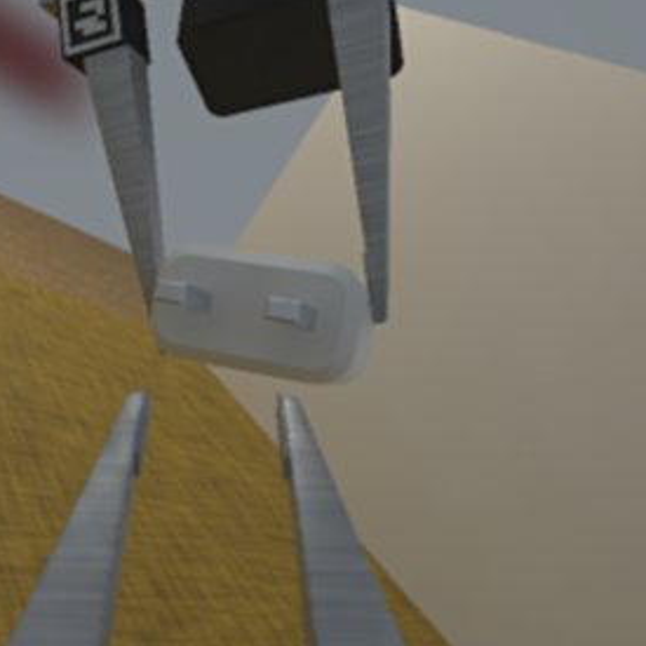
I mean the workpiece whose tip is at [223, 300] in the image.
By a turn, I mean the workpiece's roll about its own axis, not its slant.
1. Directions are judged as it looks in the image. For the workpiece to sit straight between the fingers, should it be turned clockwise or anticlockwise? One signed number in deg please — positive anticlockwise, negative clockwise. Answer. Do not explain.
18
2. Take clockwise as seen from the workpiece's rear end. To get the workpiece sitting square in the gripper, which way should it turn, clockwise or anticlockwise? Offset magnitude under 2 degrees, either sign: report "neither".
clockwise
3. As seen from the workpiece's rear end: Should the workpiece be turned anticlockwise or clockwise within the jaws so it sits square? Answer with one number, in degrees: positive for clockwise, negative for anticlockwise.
18
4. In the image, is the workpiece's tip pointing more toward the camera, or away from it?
toward
